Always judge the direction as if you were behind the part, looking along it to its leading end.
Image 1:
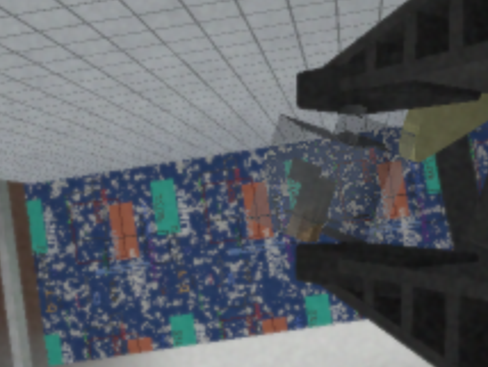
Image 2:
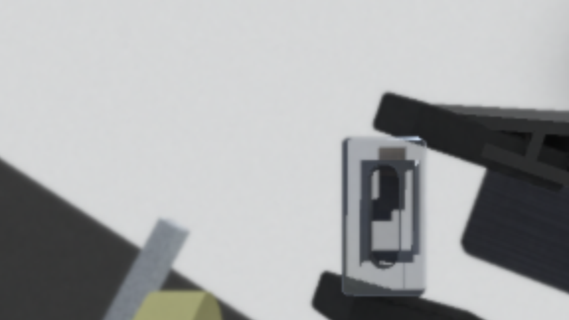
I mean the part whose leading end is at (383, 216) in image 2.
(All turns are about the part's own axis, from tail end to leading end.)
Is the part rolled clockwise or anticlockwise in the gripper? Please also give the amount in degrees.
clockwise, 18.8°
